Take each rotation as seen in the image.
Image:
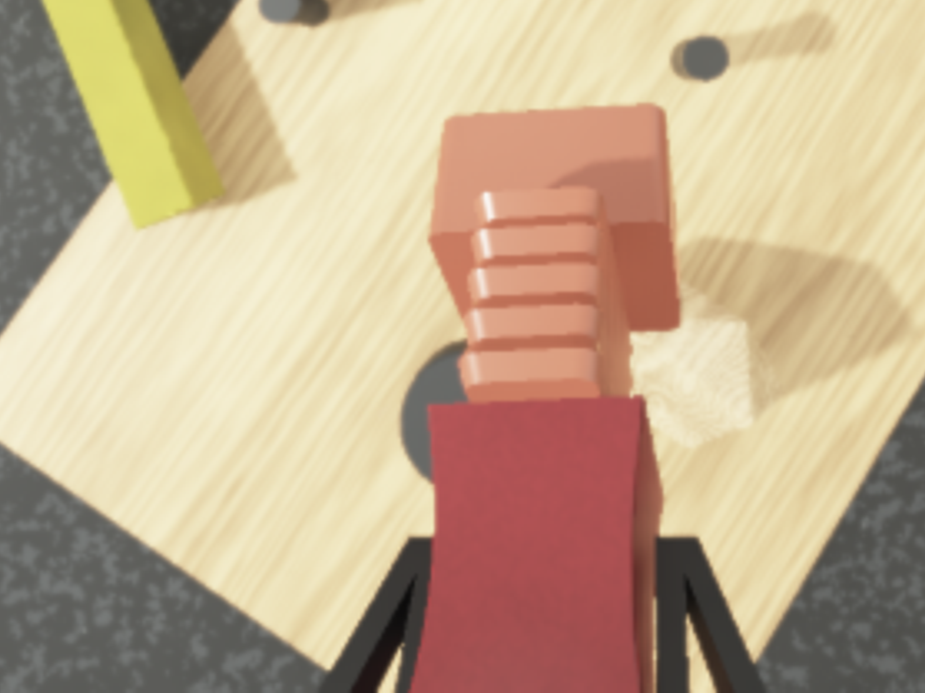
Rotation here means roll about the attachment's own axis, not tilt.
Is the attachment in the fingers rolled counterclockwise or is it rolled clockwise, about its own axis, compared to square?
Counterclockwise
